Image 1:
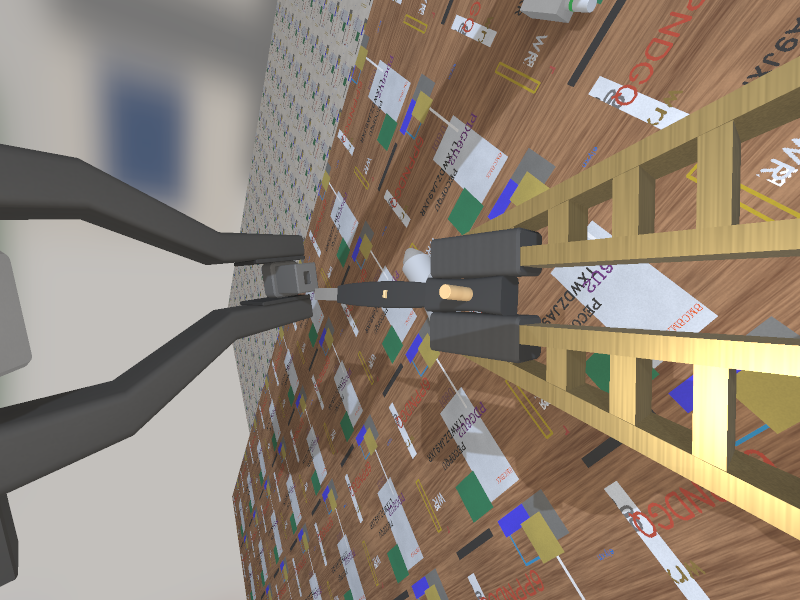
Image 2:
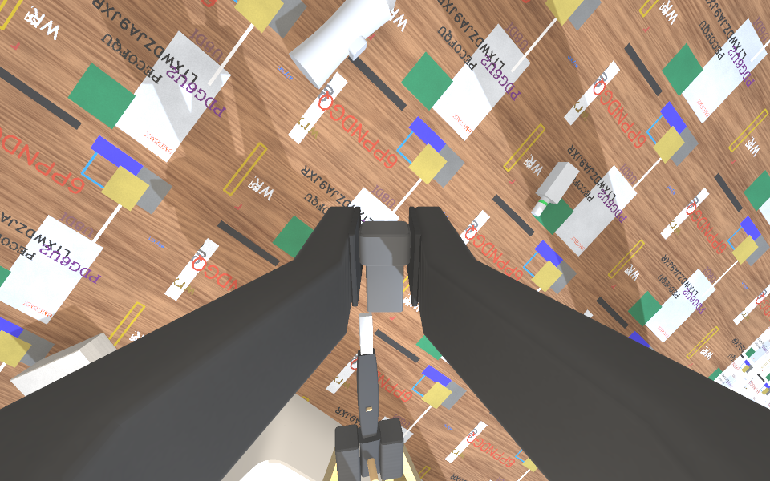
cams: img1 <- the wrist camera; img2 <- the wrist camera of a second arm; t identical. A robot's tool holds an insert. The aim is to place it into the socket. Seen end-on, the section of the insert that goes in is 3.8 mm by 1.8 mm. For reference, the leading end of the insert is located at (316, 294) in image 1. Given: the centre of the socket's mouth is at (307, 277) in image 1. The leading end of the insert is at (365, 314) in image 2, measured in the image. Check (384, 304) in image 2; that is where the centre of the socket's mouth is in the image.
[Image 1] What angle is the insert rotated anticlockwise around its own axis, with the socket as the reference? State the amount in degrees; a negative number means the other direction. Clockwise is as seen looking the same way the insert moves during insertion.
-13
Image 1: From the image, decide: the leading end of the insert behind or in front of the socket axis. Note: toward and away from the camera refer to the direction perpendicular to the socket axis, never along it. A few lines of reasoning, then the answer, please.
Image 1: leading end at (316, 294), socket at (307, 277)
Image 2: leading end at (365, 314), socket at (384, 304)
Let g be the gap along the axis, d the offset away from image 1's camera, and s the offset downward in image 1
s ≈ 5.7 mm
In image 1 it looks 2.7 mm out along the axis: 0.49 g + 0.87 d - 0.04 s = 2.7
In image 2 it looks 3.0 mm out along the axis: 0.82 g - 0.57 d + 0.06 s = 3.0
Solving: g = 4.0 mm, d = 1.1 mm
Final answer: behind
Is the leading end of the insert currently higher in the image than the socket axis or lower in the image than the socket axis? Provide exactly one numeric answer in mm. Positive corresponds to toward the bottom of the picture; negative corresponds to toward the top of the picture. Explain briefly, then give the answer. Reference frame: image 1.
Leading end at (316, 294), socket at (307, 277)
Gap along the axis ≈ 4.0 mm
Pushed straight in, it lands at (310, 294)
Its miss has a component of 16.5 px toward the bottom of the picture
Scale that way ≈ 2.91 px/mm
Offset = 16.5 / 2.91 = 5.7 mm
Final answer: 5.7
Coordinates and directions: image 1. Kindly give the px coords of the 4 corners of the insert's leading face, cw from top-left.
(314, 288), (319, 288), (318, 300), (314, 299)
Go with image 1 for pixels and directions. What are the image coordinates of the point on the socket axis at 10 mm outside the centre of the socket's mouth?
(322, 276)
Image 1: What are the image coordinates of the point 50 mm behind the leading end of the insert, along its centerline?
(425, 294)
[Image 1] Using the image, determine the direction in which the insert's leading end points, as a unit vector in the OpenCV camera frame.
[-0.68, -0.01, 0.73]
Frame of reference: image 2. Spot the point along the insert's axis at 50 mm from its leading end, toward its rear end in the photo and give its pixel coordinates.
(368, 428)
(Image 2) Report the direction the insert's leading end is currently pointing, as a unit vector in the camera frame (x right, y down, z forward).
[0.00, -0.92, -0.39]
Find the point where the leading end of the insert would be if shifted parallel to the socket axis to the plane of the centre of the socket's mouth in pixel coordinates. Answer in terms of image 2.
(365, 303)
